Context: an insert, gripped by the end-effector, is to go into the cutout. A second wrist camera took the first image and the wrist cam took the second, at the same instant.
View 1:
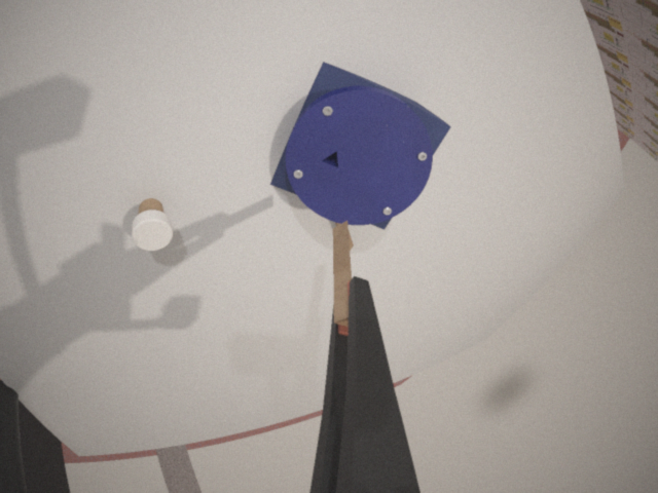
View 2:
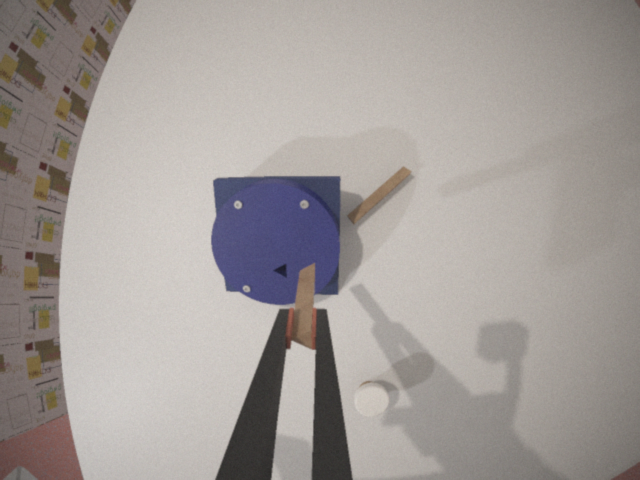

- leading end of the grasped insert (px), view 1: (342, 227)
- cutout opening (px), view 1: (332, 160)
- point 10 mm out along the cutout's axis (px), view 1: (332, 166)
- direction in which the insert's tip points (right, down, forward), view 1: [0.00, -0.64, 0.77]
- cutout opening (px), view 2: (281, 270)
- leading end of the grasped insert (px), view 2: (309, 270)
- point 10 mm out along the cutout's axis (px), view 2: (279, 276)
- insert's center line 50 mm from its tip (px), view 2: (306, 313)
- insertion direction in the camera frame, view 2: [0.03, -0.35, 0.93]
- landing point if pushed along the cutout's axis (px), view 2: (312, 248)
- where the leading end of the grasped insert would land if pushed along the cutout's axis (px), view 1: (341, 199)
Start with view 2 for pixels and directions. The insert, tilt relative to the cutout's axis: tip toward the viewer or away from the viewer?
away
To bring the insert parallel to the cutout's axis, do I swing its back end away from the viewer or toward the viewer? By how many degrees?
away, 2 degrees
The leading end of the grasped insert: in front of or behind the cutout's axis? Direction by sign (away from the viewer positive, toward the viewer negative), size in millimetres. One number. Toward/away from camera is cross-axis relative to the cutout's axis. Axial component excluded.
-24.2
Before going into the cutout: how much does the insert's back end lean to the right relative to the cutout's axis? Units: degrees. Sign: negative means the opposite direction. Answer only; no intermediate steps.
1
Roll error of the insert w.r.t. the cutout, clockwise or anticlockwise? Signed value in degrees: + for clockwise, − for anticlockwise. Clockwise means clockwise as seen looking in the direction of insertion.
0
